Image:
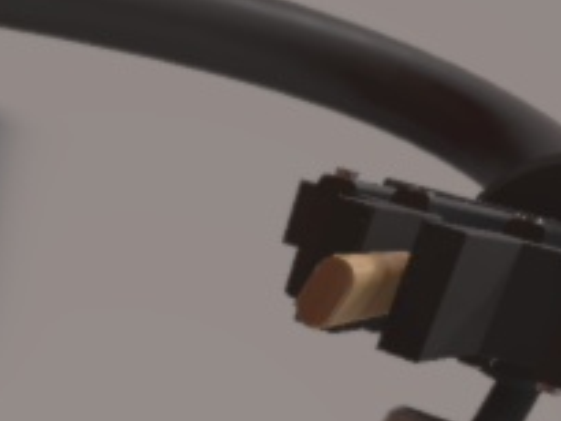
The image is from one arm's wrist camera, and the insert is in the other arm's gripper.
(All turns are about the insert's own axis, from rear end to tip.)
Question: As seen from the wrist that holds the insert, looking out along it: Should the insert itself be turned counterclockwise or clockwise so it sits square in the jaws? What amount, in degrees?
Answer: Clockwise, 17 degrees

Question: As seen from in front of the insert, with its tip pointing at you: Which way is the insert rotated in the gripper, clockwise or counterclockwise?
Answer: Clockwise
